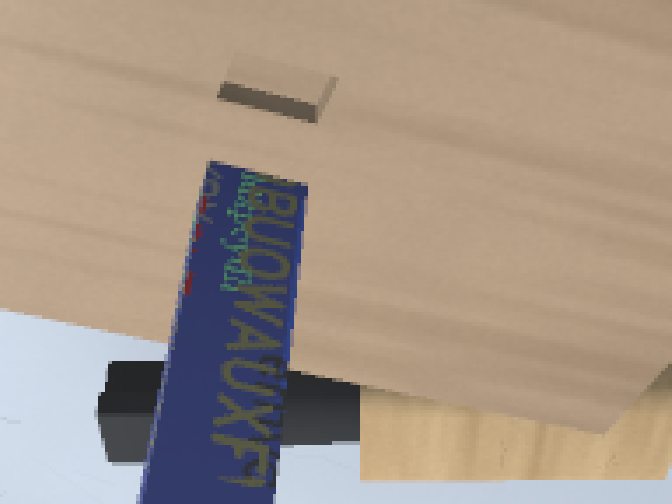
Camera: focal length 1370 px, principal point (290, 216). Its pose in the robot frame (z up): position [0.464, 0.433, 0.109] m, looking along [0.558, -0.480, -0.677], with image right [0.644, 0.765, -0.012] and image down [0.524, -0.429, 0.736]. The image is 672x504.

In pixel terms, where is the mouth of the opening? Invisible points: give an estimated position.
(277, 87)
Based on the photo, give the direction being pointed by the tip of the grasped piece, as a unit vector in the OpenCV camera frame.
[0.08, -0.66, 0.75]
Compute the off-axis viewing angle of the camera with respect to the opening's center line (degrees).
42 deg
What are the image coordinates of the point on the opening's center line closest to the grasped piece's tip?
(275, 154)
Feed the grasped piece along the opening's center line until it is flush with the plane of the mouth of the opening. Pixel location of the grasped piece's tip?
(255, 127)
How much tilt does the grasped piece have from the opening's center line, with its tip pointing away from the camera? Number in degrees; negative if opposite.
+6
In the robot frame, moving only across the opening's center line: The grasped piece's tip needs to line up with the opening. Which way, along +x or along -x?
-x
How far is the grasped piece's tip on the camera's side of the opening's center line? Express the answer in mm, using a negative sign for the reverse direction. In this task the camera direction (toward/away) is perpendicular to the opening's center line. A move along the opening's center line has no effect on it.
-4.8
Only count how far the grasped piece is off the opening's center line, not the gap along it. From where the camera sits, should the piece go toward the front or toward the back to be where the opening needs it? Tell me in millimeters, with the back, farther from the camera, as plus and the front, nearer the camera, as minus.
-4.8 mm
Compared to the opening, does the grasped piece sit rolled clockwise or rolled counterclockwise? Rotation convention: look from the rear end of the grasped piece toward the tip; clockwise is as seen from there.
Counterclockwise
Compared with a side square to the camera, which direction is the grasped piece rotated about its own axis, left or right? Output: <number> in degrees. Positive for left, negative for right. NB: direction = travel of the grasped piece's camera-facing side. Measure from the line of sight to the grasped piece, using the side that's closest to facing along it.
-7
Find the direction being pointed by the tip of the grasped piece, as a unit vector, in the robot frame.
[0.12, -0.02, -0.99]
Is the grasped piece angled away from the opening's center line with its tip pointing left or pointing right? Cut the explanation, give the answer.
Right
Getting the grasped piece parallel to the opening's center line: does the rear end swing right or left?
Right
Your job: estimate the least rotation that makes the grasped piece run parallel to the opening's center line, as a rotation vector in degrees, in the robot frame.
[1, 7, 0]
